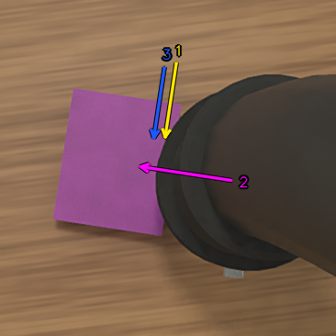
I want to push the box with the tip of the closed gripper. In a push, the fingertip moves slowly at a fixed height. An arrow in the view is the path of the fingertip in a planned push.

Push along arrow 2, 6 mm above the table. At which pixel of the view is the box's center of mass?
(117, 163)

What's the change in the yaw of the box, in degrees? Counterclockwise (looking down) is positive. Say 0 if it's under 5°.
0
